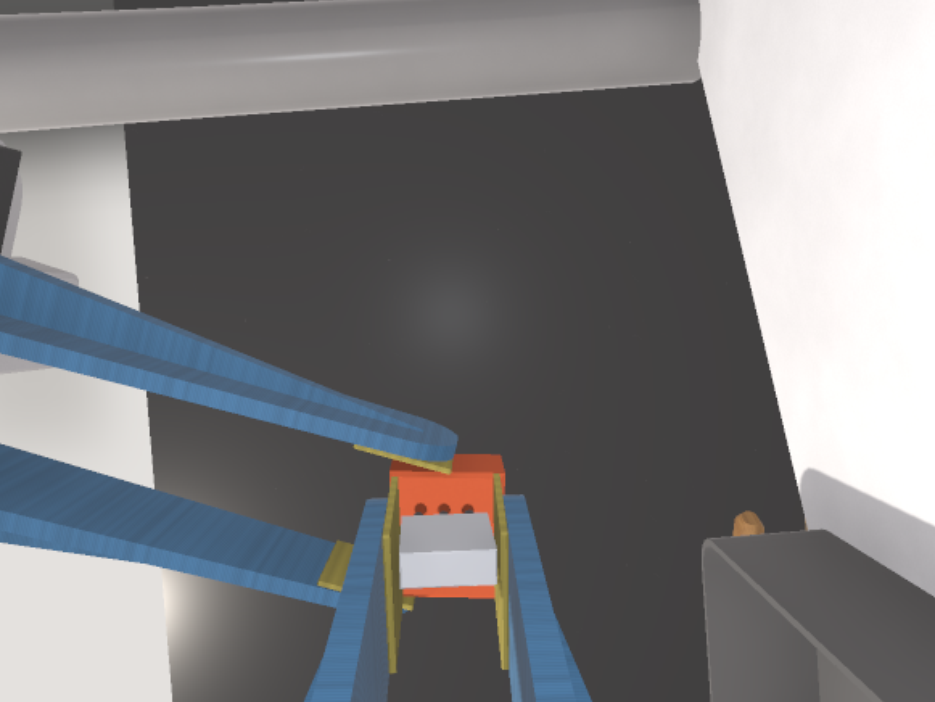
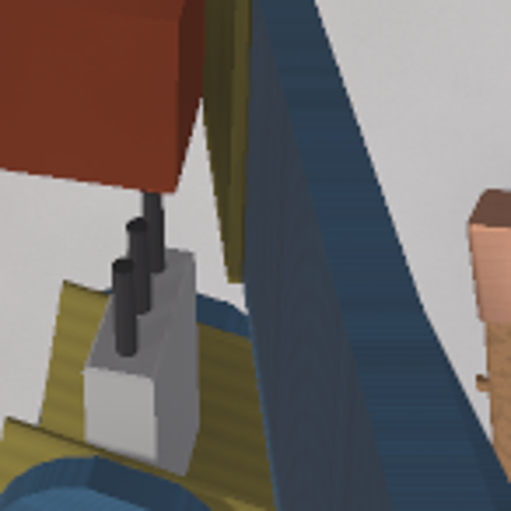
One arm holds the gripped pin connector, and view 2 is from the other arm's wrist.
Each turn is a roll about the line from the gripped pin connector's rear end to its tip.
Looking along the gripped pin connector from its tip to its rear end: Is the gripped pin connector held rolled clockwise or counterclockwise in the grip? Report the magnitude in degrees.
0°
